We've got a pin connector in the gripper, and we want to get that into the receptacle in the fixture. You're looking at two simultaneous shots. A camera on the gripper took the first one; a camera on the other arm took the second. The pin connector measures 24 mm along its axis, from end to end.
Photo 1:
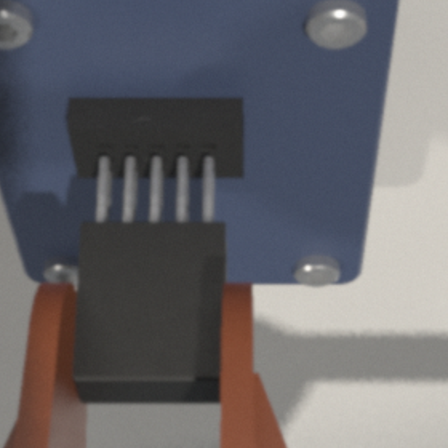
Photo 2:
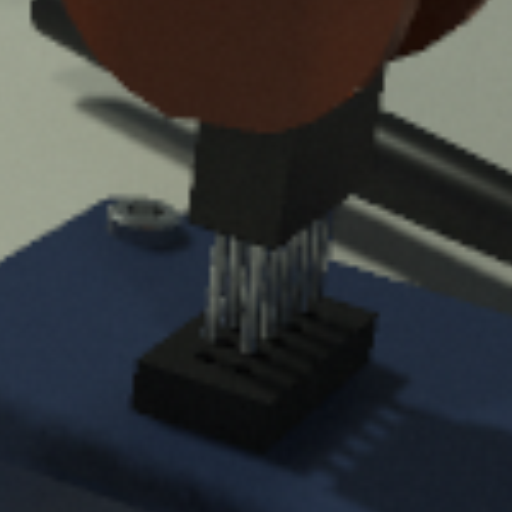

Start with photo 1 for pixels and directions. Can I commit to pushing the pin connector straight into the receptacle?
Yes. It's lined up and straight, so guide it straight in.

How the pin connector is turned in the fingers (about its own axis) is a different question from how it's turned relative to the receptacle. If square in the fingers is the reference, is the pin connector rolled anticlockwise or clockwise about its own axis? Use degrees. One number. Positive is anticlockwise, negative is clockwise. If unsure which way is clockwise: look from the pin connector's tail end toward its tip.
0.0
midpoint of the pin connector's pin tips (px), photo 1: (157, 166)
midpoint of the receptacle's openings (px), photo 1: (157, 154)
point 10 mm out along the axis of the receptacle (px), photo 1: (155, 244)
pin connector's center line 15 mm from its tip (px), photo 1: (153, 304)
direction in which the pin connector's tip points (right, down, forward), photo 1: [0.00, -0.92, 0.39]
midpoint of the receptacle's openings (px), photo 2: (261, 335)
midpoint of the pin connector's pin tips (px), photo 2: (264, 316)
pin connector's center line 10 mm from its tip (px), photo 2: (284, 171)
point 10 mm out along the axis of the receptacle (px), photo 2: (281, 191)
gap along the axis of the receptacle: 1.3 mm
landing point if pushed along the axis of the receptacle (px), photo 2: (261, 335)
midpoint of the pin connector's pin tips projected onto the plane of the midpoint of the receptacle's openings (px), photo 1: (157, 154)
